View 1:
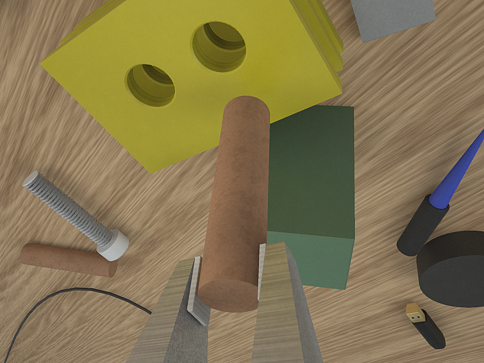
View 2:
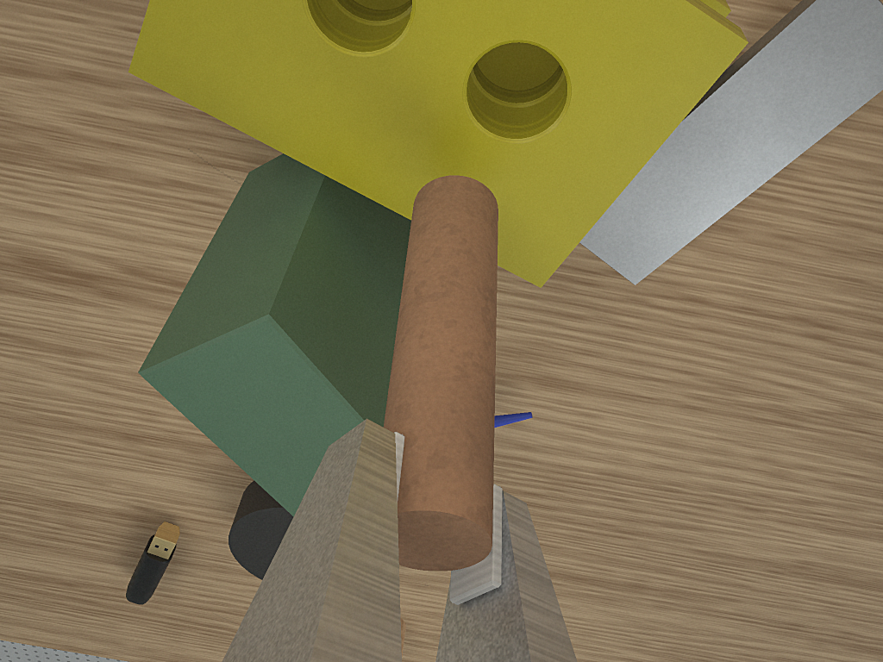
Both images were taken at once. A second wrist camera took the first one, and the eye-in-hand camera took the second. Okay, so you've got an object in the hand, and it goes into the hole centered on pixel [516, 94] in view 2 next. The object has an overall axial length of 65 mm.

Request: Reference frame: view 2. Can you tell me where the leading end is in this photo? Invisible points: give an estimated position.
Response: (455, 210)
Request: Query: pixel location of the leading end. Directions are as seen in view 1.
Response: (246, 114)
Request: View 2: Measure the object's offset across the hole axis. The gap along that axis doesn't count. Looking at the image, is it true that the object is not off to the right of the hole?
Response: Yes
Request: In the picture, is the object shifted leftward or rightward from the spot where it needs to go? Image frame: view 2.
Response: It's shifted leftward.
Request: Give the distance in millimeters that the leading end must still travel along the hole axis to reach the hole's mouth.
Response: 11.2 mm
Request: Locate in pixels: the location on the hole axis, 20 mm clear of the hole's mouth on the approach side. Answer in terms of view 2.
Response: (514, 148)
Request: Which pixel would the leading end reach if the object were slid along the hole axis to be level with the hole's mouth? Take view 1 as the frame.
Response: (252, 95)
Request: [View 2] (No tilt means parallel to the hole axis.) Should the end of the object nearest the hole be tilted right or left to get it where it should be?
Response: right
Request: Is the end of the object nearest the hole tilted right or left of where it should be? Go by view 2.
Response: left
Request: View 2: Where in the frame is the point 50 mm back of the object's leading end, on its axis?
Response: (438, 439)
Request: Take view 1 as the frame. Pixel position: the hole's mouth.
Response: (218, 49)
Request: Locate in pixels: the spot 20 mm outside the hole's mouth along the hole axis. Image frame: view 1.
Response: (204, 83)
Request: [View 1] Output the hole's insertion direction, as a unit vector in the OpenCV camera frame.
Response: [0.17, -0.71, 0.69]
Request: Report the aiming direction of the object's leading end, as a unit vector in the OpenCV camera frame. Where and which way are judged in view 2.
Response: [0.06, -0.73, 0.68]
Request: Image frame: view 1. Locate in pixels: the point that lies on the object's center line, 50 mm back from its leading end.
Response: (236, 240)
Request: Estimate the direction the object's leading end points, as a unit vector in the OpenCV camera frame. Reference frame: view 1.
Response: [0.06, -0.73, 0.68]
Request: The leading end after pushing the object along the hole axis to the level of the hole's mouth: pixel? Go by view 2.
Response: (460, 179)
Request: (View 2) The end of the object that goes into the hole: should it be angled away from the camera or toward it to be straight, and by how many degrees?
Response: Away from the camera, 6°
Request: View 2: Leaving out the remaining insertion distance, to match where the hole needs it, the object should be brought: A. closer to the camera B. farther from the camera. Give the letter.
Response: A
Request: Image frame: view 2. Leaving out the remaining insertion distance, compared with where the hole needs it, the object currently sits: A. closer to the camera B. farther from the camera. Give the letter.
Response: B
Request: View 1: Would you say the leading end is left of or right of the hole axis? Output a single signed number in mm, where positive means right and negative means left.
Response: 15.5
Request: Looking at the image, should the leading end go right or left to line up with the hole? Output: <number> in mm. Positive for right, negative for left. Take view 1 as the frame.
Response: -15.5
